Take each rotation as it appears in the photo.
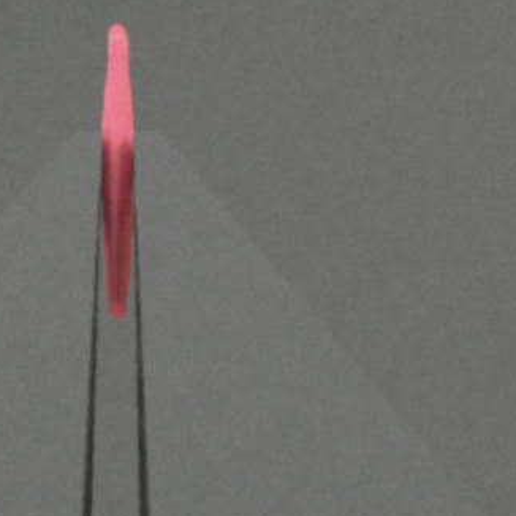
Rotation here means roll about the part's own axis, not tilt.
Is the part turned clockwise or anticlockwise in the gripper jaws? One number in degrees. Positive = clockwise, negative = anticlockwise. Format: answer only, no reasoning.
-17
